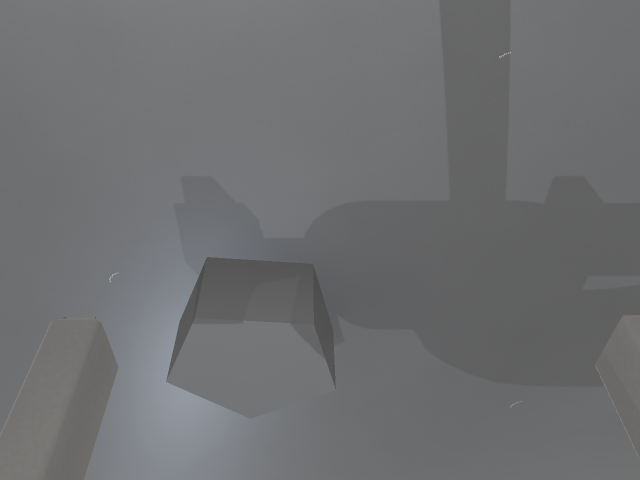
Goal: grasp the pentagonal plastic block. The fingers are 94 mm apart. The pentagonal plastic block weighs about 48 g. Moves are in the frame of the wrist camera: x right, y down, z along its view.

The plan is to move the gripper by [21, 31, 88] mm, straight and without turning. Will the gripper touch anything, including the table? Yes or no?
Yes
